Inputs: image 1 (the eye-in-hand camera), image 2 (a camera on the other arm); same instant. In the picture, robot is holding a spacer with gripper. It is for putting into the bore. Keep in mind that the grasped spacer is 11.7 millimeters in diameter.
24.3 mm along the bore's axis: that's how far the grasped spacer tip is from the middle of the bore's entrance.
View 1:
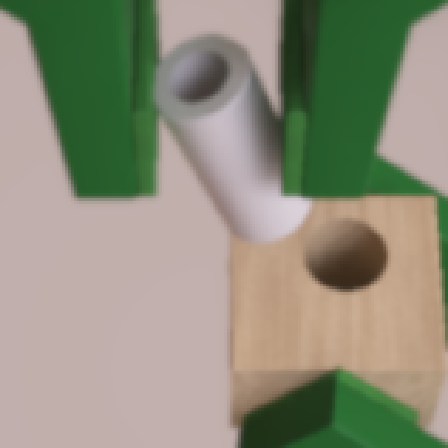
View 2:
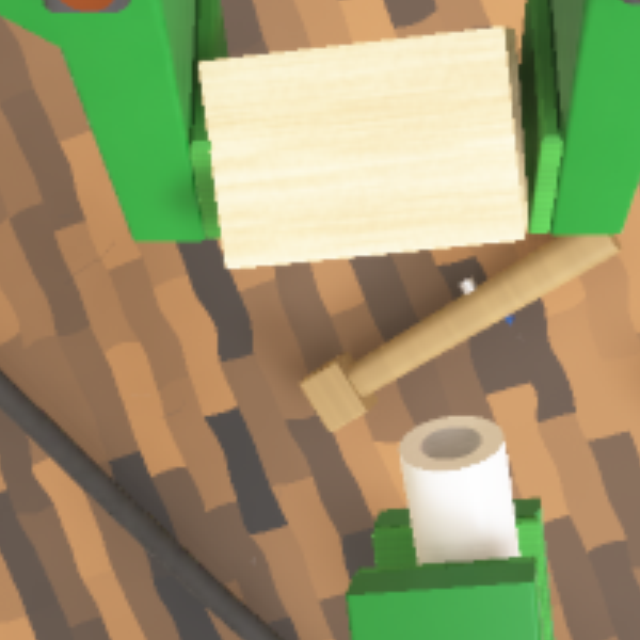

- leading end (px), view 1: [266, 201]
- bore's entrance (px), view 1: [345, 254]
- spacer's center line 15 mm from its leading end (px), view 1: [230, 134]
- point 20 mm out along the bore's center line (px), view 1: [357, 174]
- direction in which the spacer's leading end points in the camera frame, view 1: [0.31, 0.42, 0.86]
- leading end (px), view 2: [451, 442]
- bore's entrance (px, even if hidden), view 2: [348, 242]
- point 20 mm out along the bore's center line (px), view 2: [371, 435]
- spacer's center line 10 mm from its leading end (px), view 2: [462, 518]
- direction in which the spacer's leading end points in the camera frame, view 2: [-0.15, -0.86, -0.49]
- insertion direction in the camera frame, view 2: [-0.11, -0.97, -0.21]
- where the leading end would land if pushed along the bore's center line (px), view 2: [427, 222]
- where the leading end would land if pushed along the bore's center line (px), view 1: [261, 298]
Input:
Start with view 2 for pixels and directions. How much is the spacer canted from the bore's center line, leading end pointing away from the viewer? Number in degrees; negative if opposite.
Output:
-18
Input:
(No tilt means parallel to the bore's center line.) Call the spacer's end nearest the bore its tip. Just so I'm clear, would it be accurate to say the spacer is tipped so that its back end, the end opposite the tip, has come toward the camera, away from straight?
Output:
No
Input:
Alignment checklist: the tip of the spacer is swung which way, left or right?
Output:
left
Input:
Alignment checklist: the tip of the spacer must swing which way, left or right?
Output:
right
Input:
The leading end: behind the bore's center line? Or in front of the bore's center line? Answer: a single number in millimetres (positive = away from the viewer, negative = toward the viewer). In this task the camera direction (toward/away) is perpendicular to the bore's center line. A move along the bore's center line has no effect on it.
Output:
+11.0
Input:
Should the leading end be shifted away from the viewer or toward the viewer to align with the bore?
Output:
toward
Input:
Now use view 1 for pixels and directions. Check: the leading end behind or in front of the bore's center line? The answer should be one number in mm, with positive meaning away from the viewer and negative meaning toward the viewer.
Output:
-8.3
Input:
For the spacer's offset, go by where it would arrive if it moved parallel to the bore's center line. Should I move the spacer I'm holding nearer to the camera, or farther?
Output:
I should move it farther.
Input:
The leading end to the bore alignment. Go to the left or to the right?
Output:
right
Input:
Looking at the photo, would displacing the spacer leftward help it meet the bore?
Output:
No
